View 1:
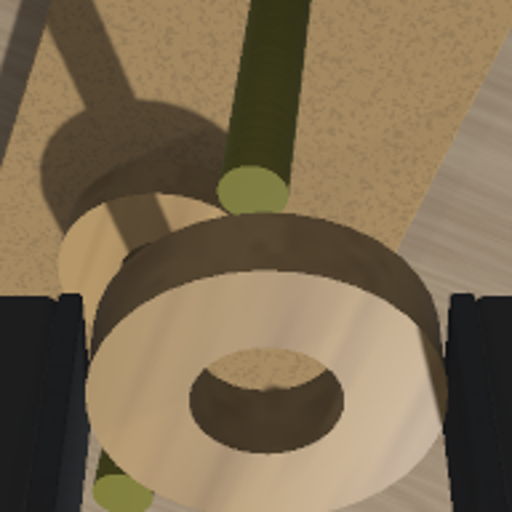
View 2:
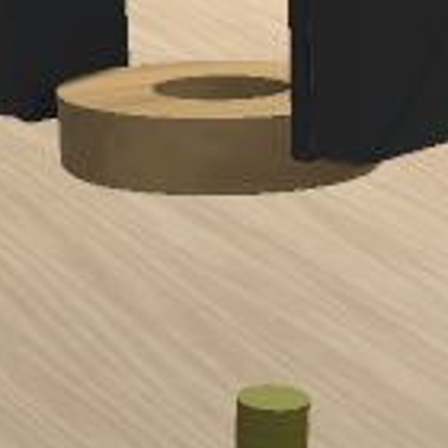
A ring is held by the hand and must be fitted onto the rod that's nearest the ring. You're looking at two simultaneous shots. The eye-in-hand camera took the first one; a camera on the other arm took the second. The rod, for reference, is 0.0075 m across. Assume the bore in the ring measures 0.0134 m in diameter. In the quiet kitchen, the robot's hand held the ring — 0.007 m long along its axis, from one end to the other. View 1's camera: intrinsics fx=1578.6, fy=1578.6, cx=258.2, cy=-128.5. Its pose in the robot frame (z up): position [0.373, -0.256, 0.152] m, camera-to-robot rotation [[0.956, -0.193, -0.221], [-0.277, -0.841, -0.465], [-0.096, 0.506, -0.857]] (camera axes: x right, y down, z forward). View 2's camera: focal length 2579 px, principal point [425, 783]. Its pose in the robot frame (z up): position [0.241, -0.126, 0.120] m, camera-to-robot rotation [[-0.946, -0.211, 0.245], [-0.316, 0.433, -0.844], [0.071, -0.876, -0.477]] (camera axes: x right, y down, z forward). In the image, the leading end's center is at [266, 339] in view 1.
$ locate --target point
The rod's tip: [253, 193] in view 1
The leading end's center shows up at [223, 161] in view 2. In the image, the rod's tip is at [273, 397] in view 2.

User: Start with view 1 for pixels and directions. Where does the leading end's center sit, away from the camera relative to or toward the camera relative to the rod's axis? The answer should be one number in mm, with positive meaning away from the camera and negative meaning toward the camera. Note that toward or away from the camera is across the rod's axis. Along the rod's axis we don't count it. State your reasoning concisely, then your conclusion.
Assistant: View 1: leading end at [266, 339], rod at [253, 193]
View 2: leading end at [223, 161], rod at [273, 397]
Let g be the gap along the axis, d the offset away from view 1's camera, and s the offset to the right in view 1
s ≈ 3.1 mm
In view 1 it looks 12.5 mm out along the axis: 0.67 g + 0.74 d - 0.01 s = 12.5
In view 2 it looks 22.3 mm out along the axis: 0.94 g + 0.26 d + 0.23 s = 22.3
Solving: g = 24.4 mm, d = -5.1 mm
So: -5.1

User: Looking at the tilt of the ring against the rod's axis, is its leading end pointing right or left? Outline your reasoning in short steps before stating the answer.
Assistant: Leading end at [266, 339]
10 mm back along its center line: [266, 430]
If it were straight, that would be at [255, 428]
The difference has a component of 11.2 px right
At about 11.85 px/mm, that's 11.2 / 11.85 = 0.9 mm
Its rear end leans asin(0.9 / 10) = 5° that way, so its leading end points left
So: Left
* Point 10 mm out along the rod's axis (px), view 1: [243, 261]
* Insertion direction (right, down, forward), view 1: [0.10, -0.51, 0.86]
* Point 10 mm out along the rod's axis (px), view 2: [277, 303]
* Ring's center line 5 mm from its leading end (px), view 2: [221, 109]
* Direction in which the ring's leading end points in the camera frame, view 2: [0.00, 0.91, 0.42]
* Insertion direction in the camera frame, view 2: [-0.07, 0.88, 0.48]
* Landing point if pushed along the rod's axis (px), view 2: [215, 400]
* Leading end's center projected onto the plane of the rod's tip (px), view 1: [288, 159]

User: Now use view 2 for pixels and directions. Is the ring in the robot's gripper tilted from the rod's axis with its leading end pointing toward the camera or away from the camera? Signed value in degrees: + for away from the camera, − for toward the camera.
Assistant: -4
